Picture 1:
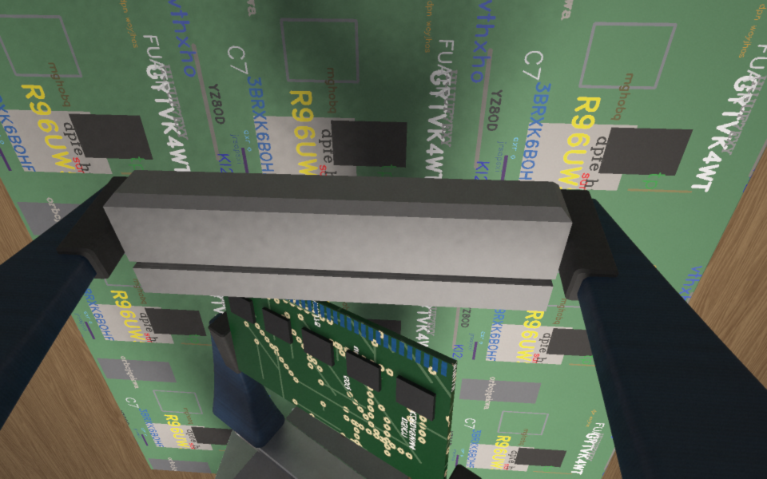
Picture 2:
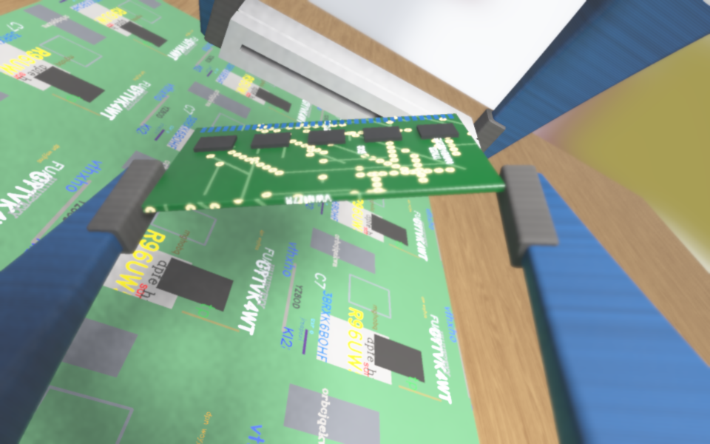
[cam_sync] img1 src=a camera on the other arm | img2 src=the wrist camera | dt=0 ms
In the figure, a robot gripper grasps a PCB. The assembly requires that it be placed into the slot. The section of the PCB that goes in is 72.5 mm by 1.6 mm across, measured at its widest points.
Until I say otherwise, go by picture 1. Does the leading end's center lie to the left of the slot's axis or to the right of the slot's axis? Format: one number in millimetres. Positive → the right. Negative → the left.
-6.2
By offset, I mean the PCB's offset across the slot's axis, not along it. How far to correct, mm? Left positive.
-6.2 mm
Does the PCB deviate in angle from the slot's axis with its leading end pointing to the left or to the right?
Right
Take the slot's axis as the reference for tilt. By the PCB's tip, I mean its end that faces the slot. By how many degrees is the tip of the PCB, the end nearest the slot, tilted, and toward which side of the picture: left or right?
2° to the right
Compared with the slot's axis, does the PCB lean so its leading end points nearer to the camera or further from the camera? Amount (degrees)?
Further, 10 degrees
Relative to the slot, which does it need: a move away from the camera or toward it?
toward
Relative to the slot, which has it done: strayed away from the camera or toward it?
away
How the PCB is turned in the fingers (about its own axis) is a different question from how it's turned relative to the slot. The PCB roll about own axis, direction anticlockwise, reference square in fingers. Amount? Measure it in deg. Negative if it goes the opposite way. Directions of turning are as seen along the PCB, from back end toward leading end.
1
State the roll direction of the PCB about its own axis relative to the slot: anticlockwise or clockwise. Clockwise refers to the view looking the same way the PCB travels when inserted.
Anticlockwise
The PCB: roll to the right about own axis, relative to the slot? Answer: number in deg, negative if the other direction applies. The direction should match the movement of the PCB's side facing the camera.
-31
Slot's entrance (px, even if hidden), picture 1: (342, 281)
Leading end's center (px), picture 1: (316, 298)
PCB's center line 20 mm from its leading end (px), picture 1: (322, 362)
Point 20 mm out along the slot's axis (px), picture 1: (348, 341)
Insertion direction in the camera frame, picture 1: [-0.02, -0.77, -0.64]
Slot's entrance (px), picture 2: (358, 107)
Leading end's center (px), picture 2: (326, 123)
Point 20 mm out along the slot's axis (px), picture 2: (355, 143)
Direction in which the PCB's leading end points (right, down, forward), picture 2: [-0.04, -0.54, 0.84]
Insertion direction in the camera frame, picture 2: [0.05, -0.66, 0.75]
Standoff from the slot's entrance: 9.8 mm
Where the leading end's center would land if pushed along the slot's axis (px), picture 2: (329, 106)
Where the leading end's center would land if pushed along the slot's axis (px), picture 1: (311, 267)
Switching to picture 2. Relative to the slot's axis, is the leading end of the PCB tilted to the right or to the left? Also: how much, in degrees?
Left, 4 degrees
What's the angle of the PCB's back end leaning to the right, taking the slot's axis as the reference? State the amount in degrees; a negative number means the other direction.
4
